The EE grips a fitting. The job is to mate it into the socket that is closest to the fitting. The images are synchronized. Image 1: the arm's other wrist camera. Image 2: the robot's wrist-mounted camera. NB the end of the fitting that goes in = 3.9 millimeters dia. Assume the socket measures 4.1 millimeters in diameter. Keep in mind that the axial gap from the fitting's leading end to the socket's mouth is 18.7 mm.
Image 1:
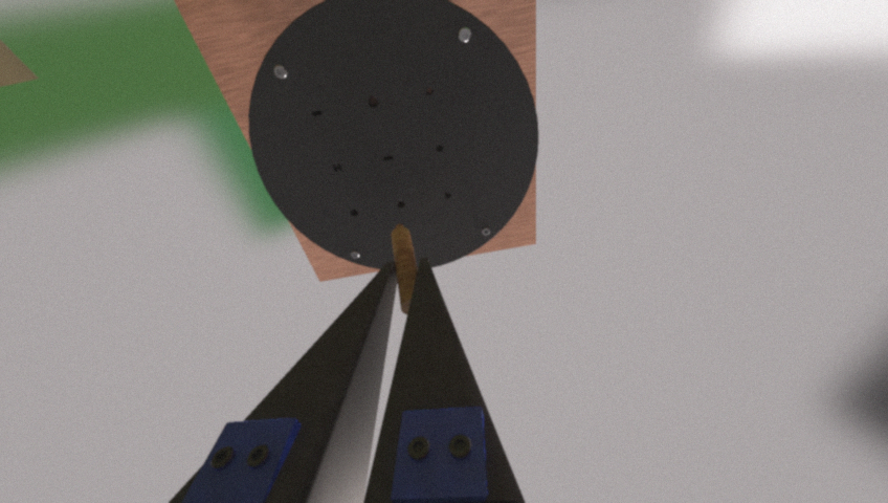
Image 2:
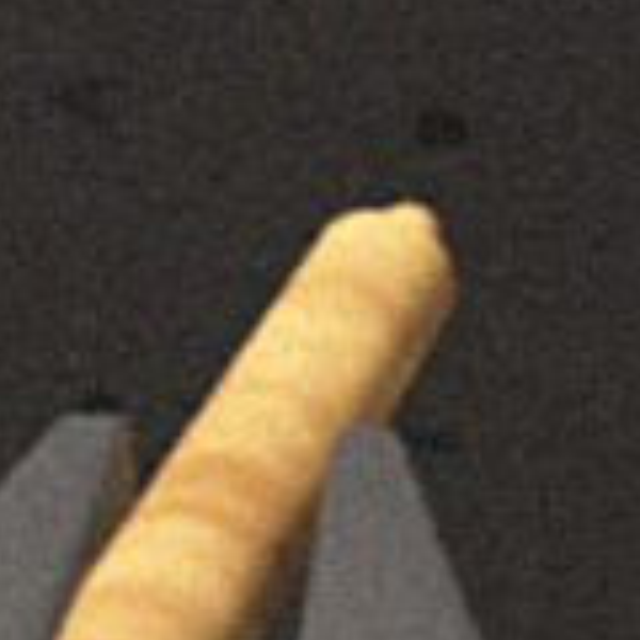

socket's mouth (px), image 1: [400, 204]
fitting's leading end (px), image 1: [399, 226]
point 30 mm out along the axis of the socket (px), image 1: [399, 234]
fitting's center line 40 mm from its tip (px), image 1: [408, 279]
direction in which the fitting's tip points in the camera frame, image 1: [-0.19, -0.61, 0.77]
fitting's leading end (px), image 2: [412, 231]
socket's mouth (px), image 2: [440, 135]
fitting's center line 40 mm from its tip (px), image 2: [209, 556]
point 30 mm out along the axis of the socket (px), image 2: [369, 355]
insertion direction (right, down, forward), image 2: [0.13, -0.53, 0.84]
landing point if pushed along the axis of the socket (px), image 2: [453, 104]
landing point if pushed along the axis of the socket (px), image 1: [400, 208]

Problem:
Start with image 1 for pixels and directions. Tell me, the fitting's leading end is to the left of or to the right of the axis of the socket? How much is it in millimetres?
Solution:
left, 0.1 mm

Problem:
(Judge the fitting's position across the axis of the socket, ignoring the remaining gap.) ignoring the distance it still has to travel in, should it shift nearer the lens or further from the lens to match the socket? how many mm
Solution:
nearer the lens, 2.8 mm

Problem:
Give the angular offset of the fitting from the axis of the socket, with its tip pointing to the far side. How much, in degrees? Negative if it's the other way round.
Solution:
-0.9

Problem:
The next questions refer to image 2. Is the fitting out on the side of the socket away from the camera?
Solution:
No

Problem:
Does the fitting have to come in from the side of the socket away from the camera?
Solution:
No
